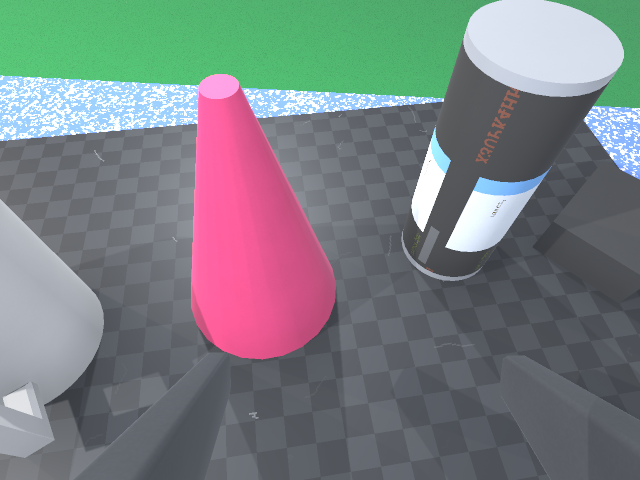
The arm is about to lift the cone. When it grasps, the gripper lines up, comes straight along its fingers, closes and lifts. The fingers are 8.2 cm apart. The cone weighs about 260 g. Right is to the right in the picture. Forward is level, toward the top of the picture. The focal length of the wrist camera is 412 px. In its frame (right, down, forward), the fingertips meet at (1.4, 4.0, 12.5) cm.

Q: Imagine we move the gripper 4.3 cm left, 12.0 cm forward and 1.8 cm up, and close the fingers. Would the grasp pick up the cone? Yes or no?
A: Yes

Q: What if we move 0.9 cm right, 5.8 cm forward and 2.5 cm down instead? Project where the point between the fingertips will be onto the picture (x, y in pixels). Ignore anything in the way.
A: (371, 253)

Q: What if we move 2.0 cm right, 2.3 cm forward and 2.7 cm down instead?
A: (406, 332)

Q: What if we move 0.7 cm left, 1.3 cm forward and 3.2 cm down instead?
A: (335, 361)
